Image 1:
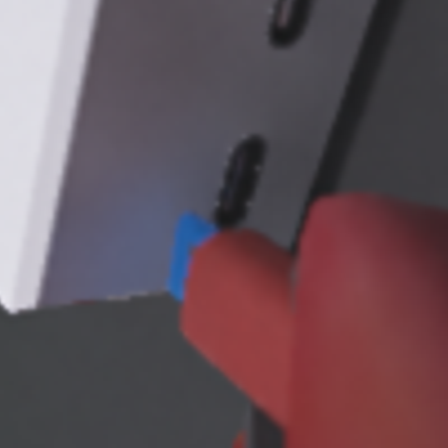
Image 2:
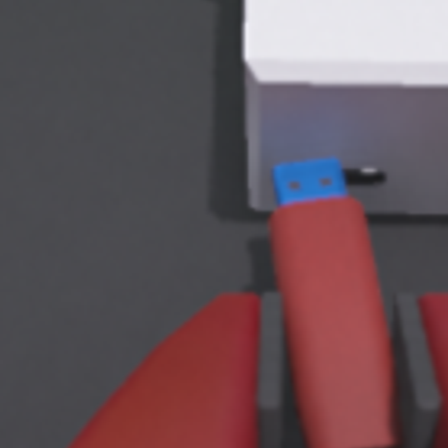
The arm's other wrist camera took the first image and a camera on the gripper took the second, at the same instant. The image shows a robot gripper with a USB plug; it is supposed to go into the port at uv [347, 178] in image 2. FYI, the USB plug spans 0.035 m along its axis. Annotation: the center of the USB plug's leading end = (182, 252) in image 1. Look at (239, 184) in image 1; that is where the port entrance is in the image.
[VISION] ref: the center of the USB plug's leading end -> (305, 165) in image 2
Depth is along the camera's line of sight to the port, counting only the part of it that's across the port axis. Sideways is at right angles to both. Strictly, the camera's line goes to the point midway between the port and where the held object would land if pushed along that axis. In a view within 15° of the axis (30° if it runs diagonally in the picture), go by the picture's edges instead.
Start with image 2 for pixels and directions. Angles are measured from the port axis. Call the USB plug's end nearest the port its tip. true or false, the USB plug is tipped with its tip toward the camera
false

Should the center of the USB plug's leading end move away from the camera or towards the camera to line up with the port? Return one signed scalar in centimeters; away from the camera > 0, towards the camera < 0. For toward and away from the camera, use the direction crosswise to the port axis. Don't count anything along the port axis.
0.66

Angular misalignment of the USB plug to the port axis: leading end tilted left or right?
Left

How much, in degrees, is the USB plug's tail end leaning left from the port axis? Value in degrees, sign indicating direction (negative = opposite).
-8
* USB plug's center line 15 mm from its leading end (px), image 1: (275, 327)
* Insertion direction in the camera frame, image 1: [-0.55, -0.60, 0.58]
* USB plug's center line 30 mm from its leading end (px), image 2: (348, 407)
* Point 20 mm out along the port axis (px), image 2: (350, 327)
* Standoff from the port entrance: 0.20 cm
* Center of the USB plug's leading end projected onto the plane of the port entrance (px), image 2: (305, 150)
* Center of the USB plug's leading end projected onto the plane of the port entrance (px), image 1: (171, 241)
